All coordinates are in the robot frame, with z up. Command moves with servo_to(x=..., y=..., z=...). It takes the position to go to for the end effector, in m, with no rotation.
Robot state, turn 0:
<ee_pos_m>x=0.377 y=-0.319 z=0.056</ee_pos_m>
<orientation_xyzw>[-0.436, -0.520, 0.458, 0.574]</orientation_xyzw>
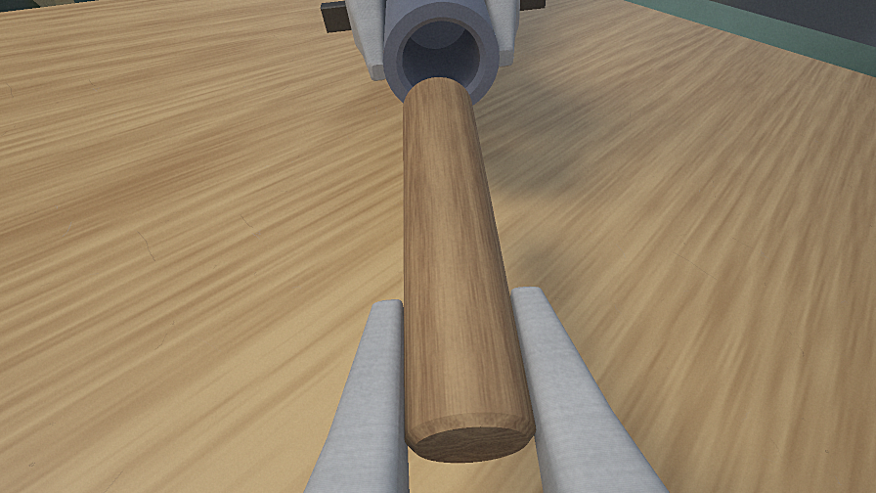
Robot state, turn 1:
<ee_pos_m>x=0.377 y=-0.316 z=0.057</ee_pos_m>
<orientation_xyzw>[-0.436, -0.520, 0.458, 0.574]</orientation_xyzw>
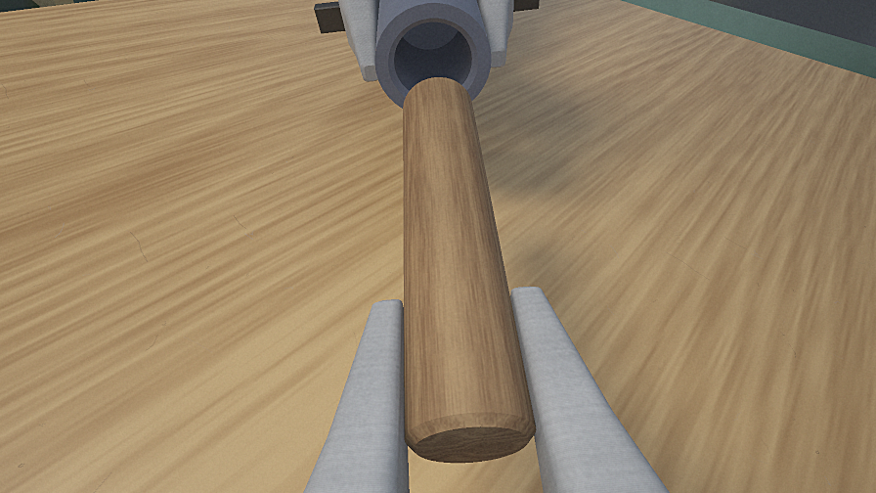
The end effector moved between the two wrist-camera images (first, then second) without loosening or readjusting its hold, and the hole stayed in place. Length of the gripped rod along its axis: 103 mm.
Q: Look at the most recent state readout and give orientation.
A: [-0.436, -0.520, 0.458, 0.574]

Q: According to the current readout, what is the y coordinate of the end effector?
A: -0.316 m

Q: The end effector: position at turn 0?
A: x=0.377 y=-0.319 z=0.056
